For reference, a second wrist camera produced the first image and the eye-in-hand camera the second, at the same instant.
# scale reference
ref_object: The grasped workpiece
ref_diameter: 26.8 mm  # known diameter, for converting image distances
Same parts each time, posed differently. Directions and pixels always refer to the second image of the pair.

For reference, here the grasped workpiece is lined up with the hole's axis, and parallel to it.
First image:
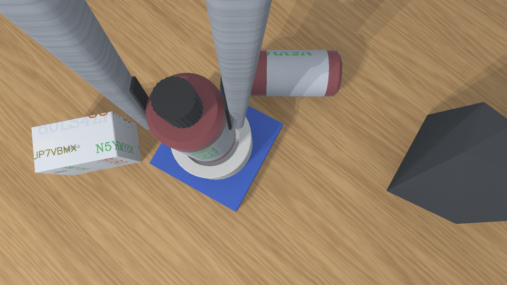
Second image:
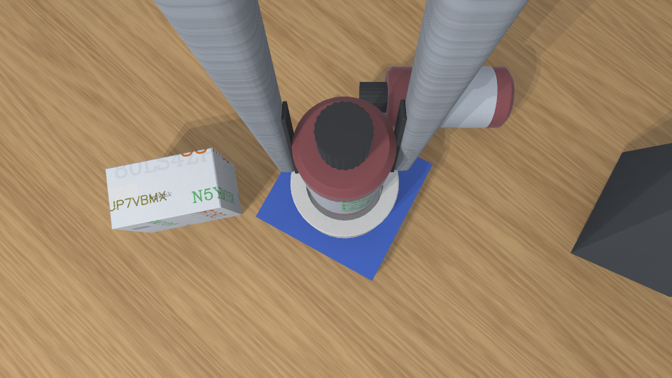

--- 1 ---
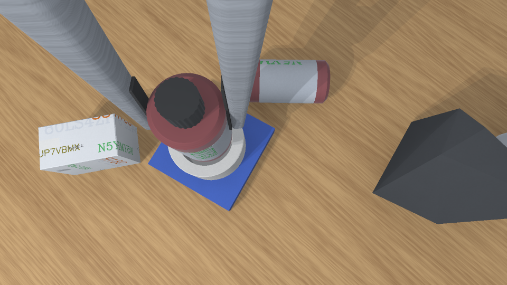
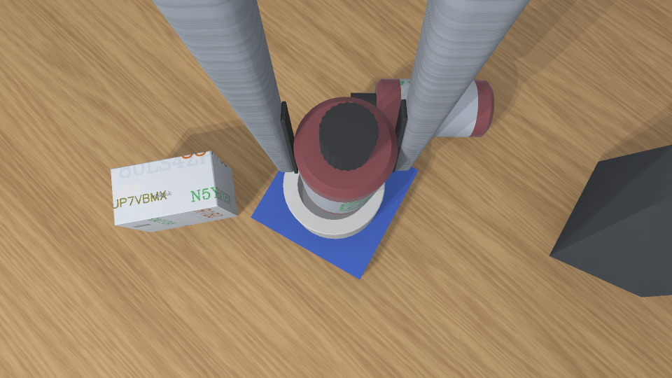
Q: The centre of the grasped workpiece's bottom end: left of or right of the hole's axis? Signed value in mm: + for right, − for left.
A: 2.5
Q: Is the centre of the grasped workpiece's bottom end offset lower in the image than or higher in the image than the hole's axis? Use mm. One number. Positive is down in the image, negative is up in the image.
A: 1.3
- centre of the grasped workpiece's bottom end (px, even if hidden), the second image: (339, 179)

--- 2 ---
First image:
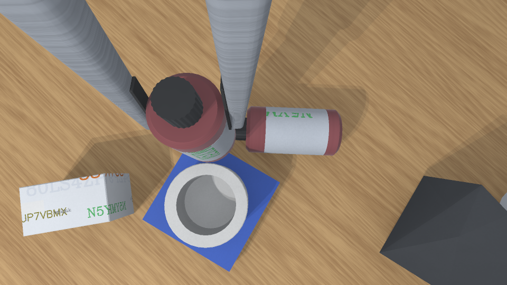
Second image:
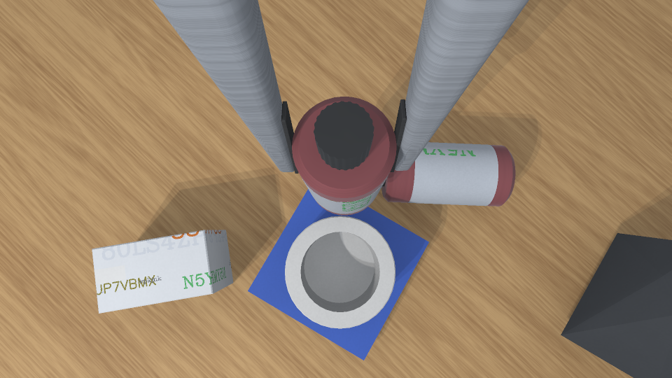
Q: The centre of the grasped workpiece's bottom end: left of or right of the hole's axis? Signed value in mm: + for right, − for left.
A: 1.6
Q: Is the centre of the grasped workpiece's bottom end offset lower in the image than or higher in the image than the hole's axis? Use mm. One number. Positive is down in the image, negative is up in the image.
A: -34.2
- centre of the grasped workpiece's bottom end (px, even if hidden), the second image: (344, 180)
